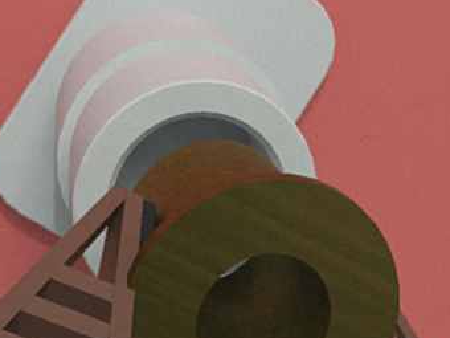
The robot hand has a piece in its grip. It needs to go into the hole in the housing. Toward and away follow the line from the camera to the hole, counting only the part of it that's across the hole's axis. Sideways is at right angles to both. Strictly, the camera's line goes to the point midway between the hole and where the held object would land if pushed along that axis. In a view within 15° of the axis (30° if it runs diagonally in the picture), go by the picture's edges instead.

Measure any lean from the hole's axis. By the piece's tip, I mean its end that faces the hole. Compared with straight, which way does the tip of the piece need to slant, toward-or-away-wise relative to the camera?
Away from the camera
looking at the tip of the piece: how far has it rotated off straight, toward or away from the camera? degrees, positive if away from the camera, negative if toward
-4°
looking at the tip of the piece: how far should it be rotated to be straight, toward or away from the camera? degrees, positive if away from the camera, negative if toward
+4°
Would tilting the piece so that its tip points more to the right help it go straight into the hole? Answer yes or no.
yes
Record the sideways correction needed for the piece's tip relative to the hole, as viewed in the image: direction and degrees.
Right, 3°
